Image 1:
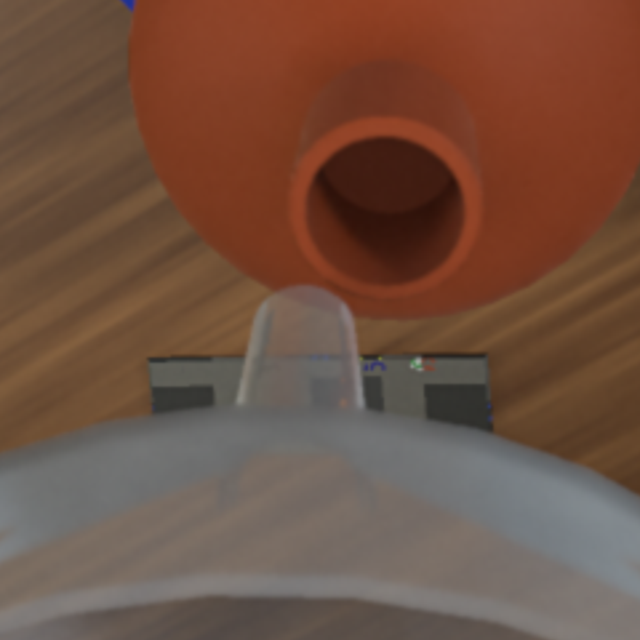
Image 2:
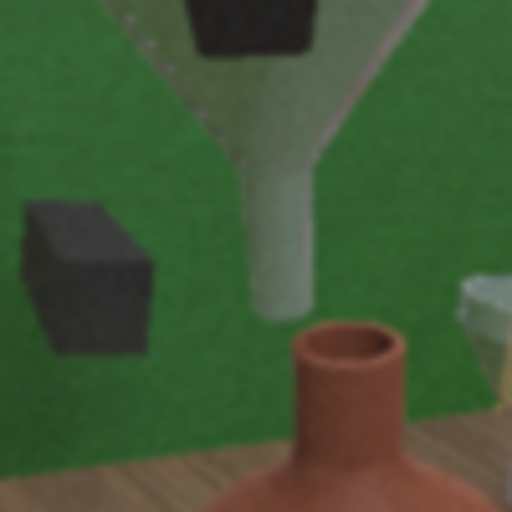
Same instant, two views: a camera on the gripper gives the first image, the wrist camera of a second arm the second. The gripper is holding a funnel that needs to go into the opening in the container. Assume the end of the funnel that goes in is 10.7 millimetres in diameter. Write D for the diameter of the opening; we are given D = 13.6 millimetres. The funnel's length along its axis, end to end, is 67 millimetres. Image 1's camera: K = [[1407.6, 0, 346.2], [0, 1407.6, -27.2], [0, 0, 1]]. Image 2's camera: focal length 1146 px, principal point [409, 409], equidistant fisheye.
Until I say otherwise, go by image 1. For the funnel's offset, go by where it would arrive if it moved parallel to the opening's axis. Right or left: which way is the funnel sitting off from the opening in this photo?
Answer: left

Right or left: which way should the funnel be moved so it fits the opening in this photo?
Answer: right

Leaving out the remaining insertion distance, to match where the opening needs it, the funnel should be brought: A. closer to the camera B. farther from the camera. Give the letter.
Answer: A

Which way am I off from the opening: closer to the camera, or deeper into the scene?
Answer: Deeper into the scene.

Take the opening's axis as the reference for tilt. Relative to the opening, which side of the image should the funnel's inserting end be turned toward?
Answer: Right

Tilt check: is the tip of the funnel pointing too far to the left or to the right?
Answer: left
